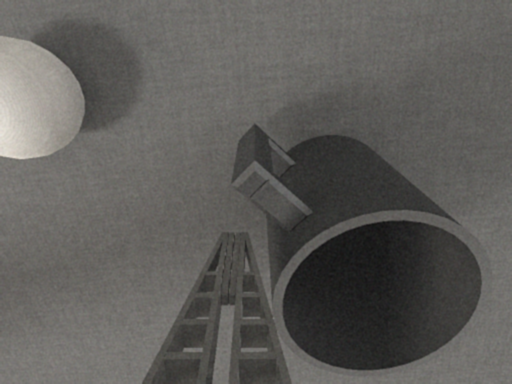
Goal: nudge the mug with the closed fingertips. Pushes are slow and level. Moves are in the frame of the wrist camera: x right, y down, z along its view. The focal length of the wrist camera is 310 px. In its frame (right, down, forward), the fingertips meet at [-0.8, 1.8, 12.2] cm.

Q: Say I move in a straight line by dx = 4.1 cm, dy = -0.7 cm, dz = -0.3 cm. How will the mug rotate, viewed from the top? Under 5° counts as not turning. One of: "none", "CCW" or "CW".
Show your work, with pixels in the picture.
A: The push goes from [235, 237] to [340, 221].
In the picture, it goes mostly right.
The center of mass is at [334, 221]. Projected to the push's height, it's at [351, 258].
The push's line passes above the center of mass.
Pushing right, above the center of mass, turns it clockwise.
Answer: CW

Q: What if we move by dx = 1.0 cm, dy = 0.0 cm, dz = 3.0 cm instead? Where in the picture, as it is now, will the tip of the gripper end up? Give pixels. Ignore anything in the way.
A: [260, 228]

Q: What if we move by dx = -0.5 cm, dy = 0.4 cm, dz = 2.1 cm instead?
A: [226, 239]

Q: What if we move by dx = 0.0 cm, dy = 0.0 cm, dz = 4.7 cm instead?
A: [240, 225]
